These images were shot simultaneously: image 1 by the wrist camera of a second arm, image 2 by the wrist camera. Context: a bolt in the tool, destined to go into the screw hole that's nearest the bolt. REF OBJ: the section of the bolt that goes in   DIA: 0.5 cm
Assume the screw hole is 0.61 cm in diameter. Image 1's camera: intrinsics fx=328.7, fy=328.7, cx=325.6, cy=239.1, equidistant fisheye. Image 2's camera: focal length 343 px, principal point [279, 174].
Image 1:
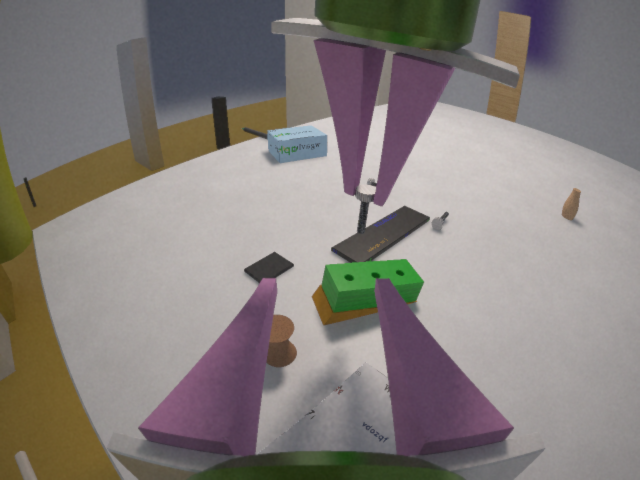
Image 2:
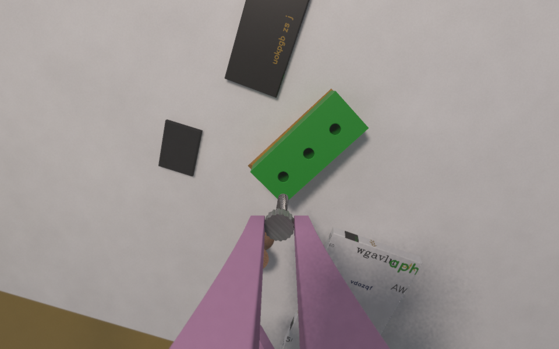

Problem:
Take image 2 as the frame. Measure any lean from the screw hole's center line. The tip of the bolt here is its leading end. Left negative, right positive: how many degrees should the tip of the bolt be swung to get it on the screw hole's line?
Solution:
-3°
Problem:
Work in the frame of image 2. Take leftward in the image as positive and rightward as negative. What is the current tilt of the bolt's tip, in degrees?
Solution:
-3°
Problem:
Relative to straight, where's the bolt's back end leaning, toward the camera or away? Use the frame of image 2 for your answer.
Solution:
It's leaning away from the camera.
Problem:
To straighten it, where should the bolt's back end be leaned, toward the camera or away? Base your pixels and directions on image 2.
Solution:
It should be leaned toward the camera.
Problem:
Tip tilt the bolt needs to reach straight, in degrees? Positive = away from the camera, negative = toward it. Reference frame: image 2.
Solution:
+6°
